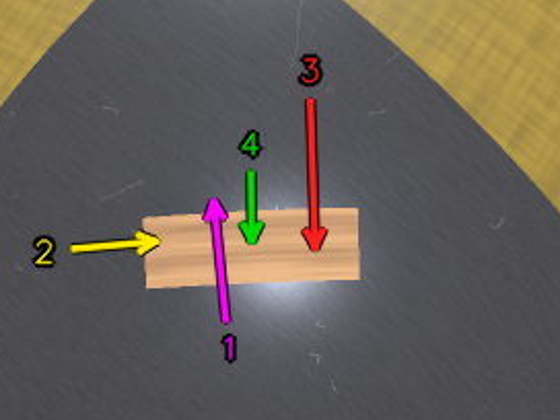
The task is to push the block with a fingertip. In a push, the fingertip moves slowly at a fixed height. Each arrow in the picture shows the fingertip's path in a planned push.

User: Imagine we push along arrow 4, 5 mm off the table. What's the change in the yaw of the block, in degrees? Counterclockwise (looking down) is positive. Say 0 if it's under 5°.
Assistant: 0
